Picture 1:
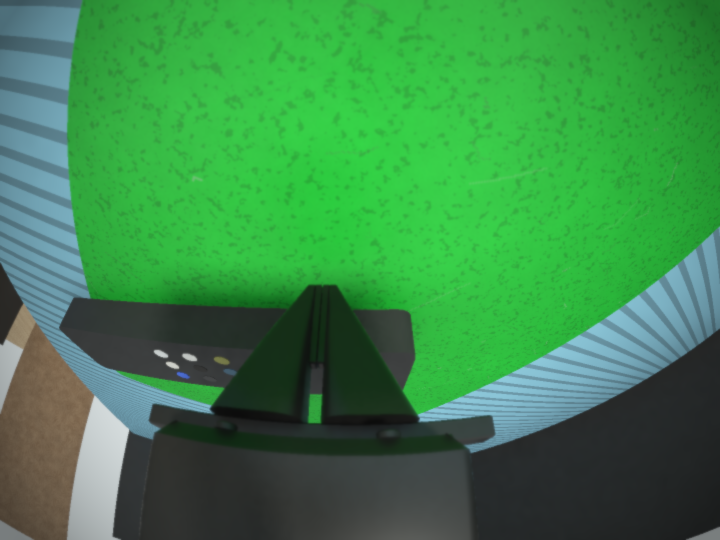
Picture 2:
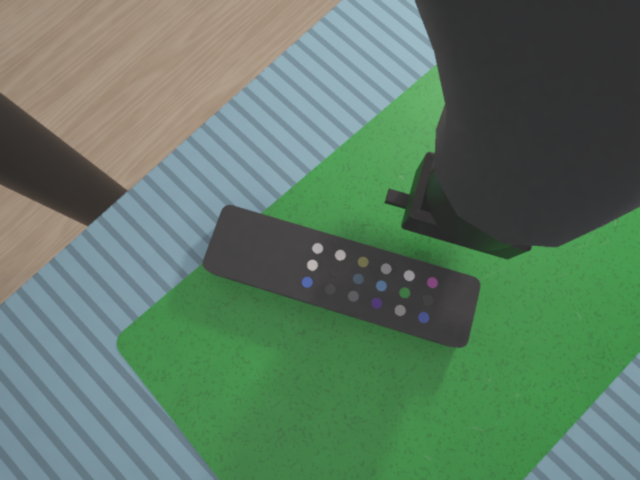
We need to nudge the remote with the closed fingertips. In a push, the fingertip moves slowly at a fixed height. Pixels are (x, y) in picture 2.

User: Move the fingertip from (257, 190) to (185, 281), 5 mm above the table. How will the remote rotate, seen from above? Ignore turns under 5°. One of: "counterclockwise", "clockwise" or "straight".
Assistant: counterclockwise
